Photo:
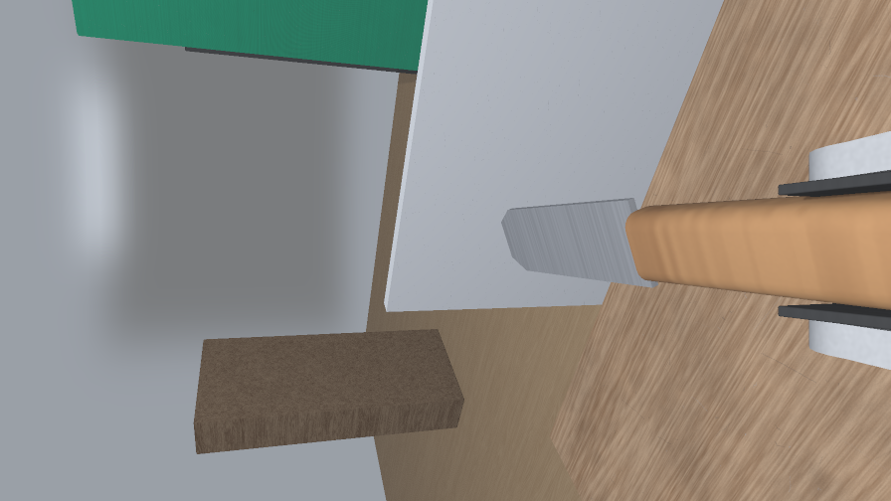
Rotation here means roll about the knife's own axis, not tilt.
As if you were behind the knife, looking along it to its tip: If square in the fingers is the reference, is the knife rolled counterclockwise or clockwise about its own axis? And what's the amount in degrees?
20 deg counterclockwise
